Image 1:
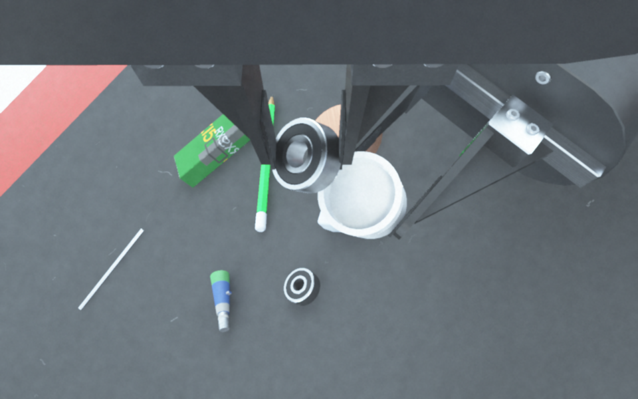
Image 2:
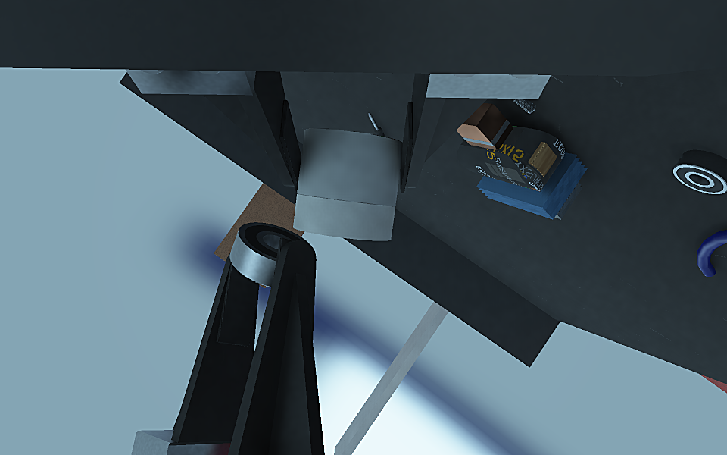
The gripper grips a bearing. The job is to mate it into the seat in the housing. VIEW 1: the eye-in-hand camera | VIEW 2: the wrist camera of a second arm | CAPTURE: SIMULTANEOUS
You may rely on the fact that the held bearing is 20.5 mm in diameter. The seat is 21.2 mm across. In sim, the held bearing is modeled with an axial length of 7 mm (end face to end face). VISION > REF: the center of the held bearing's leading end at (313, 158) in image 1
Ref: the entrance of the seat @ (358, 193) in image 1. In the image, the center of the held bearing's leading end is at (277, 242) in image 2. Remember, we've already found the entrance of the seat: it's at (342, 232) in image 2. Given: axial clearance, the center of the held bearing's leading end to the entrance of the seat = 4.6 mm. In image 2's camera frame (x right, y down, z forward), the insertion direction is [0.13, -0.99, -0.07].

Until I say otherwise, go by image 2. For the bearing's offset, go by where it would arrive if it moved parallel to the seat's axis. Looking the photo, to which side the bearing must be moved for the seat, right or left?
Right

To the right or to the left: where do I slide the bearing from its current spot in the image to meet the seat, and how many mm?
To the right, 15.8 mm

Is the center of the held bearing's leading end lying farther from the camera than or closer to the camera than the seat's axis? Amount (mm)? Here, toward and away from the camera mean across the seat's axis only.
Farther, 2.7 mm

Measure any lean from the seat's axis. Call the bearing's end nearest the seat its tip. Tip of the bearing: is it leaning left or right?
Right.

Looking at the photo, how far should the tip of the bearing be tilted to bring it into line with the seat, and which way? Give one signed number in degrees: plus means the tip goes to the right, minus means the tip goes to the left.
-14°

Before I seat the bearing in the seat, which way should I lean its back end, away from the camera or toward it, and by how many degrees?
Toward the camera, by 18 degrees.

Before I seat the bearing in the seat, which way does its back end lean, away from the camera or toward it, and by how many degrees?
Away from the camera, by 18 degrees.
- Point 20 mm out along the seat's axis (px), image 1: (344, 181)
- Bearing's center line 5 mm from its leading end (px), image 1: (302, 155)
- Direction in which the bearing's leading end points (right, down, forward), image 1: [0.61, 0.10, 0.79]
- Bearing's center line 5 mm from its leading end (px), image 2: (271, 259)
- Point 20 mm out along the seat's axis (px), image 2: (332, 310)
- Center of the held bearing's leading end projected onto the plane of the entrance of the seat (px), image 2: (280, 224)
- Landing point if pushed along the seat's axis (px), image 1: (317, 161)

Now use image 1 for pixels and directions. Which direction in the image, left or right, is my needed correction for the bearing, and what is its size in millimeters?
Right, 12.5 mm

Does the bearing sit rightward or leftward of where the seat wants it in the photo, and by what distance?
Leftward, 12.5 mm
